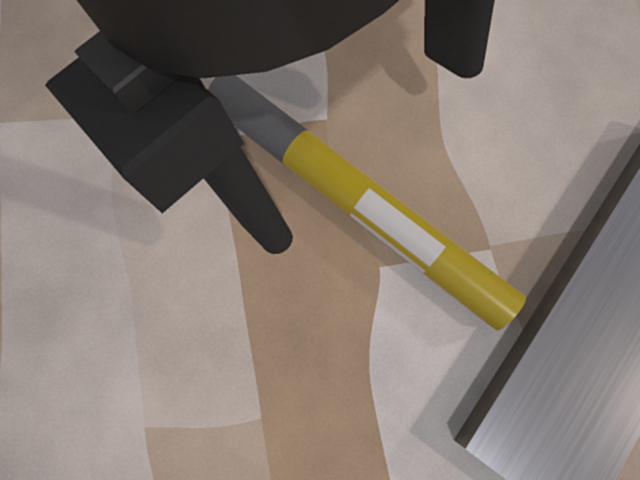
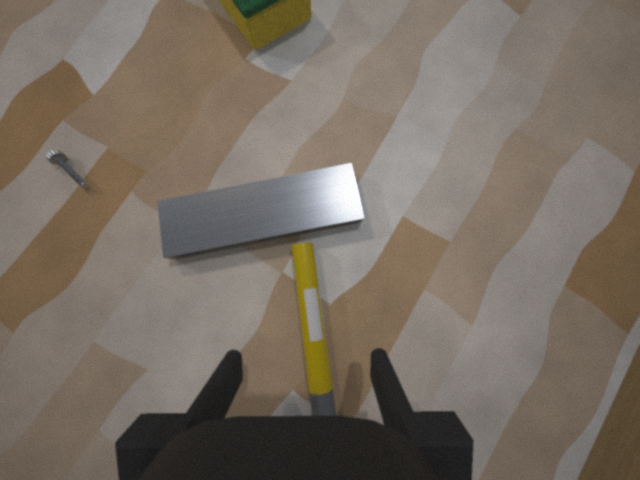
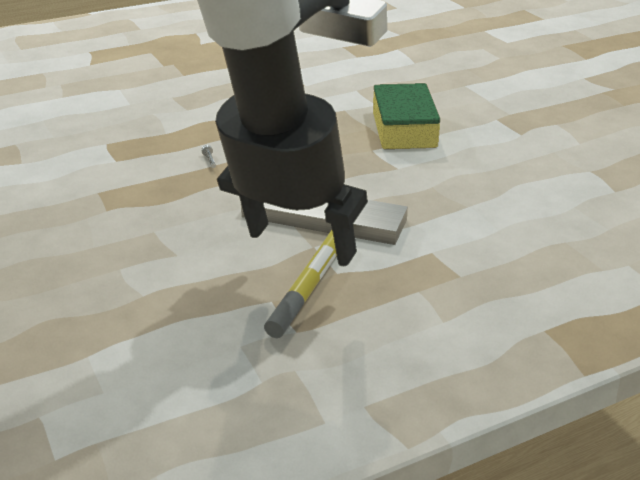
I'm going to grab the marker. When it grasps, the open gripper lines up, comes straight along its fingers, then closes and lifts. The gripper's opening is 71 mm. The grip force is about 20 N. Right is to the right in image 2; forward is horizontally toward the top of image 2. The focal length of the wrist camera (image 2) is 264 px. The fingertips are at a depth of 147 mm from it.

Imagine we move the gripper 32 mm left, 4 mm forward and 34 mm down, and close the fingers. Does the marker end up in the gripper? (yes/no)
no

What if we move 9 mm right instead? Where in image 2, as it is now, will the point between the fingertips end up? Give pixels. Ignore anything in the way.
(322, 366)

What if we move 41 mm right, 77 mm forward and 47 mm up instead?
(396, 208)
